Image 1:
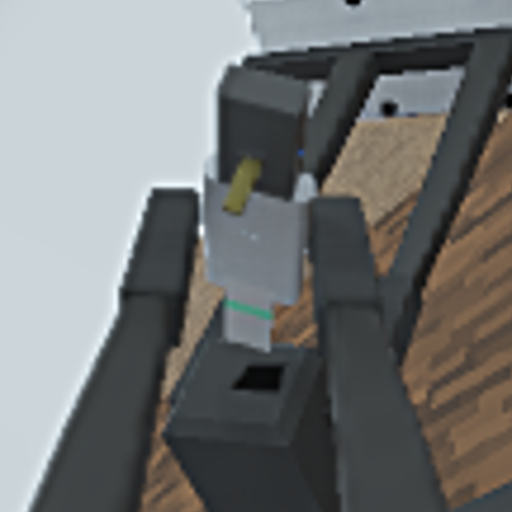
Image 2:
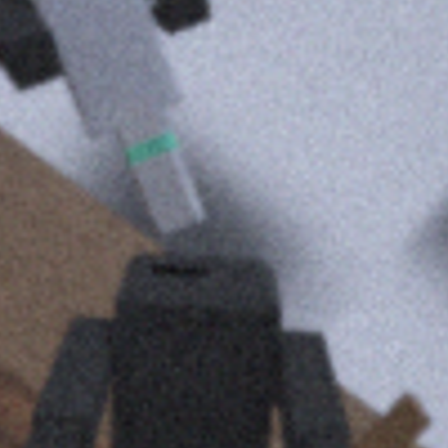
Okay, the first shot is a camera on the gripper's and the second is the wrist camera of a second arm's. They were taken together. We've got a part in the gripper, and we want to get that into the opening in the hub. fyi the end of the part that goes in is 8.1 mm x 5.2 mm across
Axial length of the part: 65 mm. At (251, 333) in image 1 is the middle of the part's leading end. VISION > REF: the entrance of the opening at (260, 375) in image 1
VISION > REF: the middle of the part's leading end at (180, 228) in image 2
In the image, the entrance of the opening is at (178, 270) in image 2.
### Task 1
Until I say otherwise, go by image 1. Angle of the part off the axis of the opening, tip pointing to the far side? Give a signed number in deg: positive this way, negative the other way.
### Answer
+24
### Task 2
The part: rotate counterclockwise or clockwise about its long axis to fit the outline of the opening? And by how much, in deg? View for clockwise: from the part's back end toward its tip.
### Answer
Unclear from this view: probably between 21 degrees clockwise and 10 degrees counterclockwise. A closer look or another angle would help.
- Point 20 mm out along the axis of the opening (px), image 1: (220, 295)
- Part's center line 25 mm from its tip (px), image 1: (255, 257)
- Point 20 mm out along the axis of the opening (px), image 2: (185, 144)
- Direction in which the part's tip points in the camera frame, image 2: [0.37, 0.93, 0.06]
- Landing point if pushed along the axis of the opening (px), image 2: (178, 276)
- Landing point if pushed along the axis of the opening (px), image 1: (265, 362)
